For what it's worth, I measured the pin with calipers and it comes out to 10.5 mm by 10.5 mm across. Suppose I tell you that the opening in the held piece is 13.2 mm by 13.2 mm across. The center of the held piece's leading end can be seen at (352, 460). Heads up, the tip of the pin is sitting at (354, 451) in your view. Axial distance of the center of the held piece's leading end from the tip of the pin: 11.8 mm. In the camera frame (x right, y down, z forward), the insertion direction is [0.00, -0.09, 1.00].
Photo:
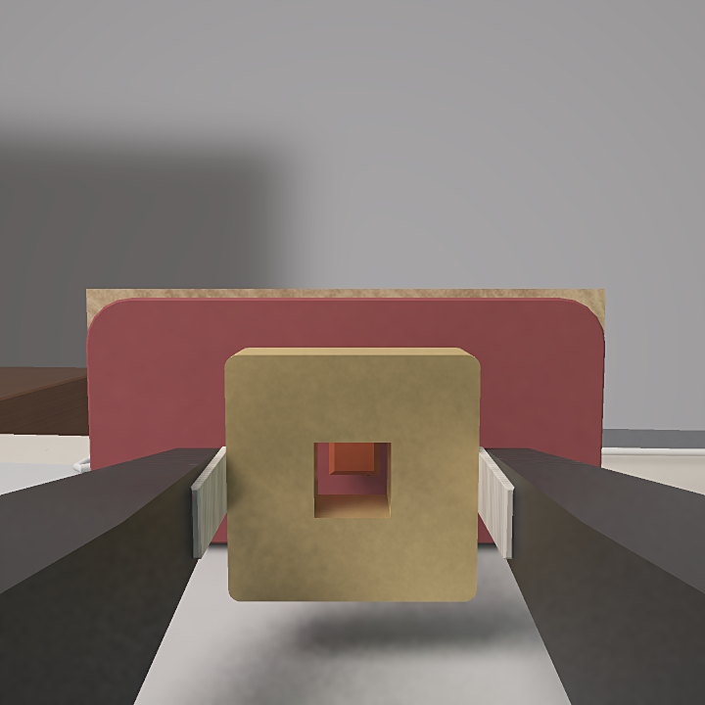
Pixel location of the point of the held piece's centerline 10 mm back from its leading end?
(352, 474)
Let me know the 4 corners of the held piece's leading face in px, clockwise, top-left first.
(237, 347), (467, 347), (464, 569), (240, 569)
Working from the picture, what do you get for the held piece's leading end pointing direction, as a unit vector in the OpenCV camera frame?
[0.00, -0.10, 1.00]
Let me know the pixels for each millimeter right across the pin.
4.8
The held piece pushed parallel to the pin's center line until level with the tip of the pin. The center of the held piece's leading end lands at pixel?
(352, 446)
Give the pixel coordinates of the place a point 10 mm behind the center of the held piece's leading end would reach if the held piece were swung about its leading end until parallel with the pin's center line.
(352, 474)
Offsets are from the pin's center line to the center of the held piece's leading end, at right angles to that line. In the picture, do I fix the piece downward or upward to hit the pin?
Fix it downward in the picture.
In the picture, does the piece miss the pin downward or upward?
It misses upward in the picture.
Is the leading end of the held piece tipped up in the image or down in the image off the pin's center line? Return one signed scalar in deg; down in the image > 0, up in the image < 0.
0
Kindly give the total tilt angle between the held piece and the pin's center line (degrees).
0°
